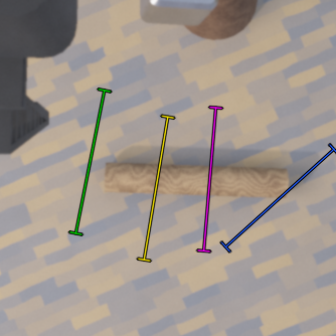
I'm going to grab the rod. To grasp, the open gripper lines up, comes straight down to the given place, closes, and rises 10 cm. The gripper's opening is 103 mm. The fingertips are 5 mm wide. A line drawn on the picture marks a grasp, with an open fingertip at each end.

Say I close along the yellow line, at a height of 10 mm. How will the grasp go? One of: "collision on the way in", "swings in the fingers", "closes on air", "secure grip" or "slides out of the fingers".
secure grip
